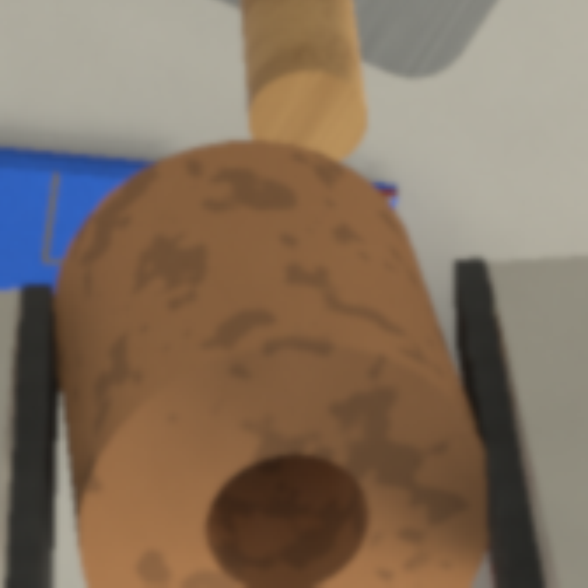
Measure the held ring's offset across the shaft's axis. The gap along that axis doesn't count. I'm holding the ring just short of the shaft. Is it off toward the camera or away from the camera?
It's off away from the camera.
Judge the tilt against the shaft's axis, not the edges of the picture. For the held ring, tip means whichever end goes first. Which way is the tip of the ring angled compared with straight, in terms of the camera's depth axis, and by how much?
Away from the camera, 6°
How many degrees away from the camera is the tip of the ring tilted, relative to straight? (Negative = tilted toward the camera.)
6°
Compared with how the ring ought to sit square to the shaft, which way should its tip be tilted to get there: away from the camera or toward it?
Toward it
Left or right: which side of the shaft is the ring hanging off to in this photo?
left
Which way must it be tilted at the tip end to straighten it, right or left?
right
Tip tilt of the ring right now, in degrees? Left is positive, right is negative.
+6°
